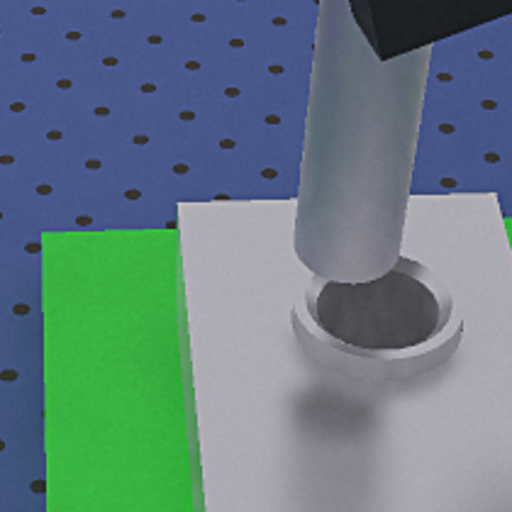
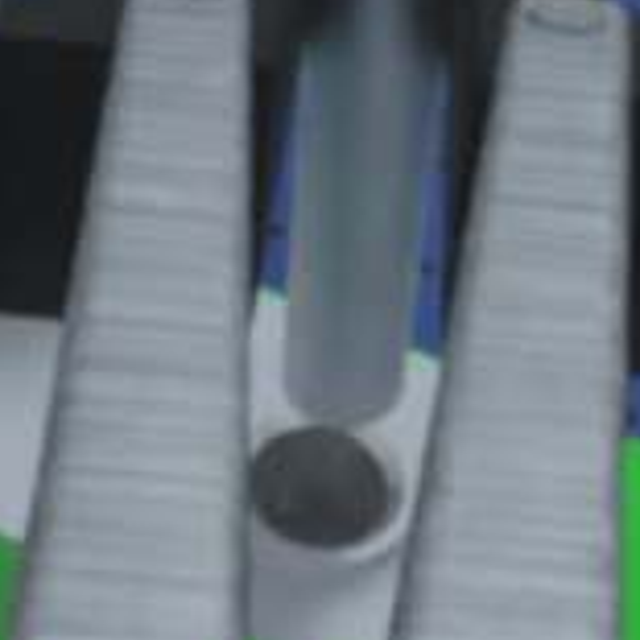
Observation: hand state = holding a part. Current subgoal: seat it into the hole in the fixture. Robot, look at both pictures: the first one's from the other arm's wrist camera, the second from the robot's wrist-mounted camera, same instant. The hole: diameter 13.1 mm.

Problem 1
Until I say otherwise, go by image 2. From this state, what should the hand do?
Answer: Tilt the part's top 6.1 deg right, pivoting on its leading end. Shift the part 4.0 mm towards the camera. Then slide it straight in.
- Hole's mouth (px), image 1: (378, 300)
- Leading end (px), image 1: (346, 244)
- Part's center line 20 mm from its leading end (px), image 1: (365, 102)
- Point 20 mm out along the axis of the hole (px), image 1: (390, 152)
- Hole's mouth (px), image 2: (321, 476)
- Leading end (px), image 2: (342, 379)
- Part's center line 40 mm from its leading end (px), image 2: (376, 39)
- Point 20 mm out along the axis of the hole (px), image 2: (359, 331)
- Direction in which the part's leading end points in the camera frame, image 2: [-0.08, 0.80, 0.59]
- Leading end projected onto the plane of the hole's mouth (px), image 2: (326, 440)
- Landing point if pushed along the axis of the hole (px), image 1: (342, 307)
